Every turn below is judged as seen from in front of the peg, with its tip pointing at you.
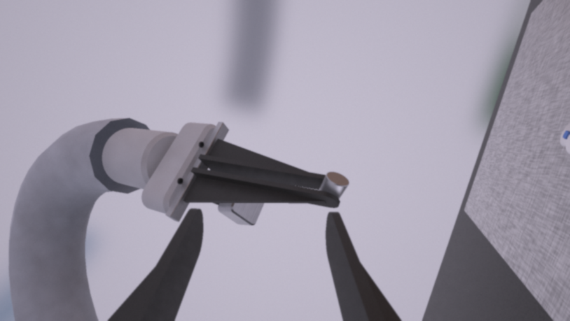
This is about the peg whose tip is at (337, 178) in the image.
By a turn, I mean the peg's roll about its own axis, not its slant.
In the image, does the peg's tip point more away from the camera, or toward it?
Toward
